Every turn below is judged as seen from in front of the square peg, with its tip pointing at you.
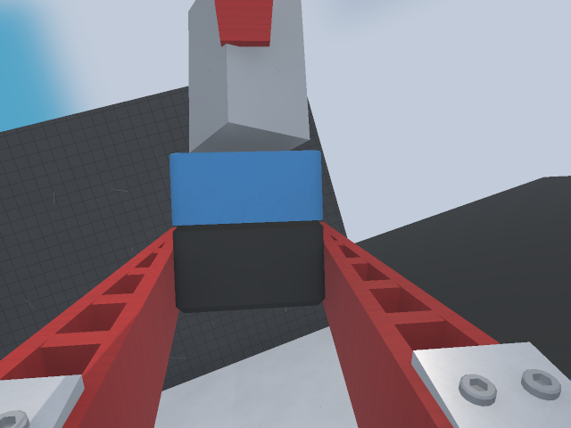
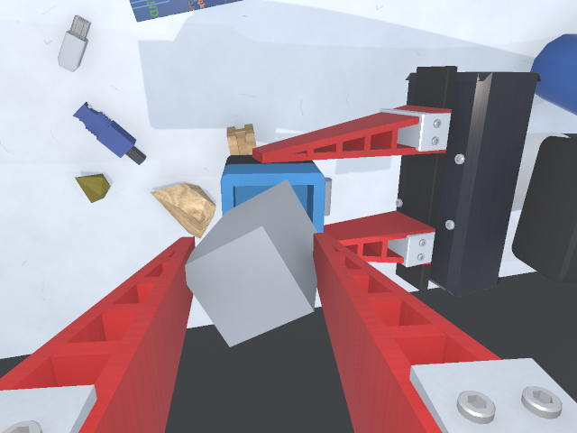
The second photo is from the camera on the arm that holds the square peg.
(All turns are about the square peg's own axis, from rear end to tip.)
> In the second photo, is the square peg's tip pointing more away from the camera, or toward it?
Away

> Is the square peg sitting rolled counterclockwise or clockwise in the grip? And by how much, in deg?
30° clockwise

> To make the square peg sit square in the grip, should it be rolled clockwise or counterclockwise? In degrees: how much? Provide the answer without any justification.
30° counterclockwise
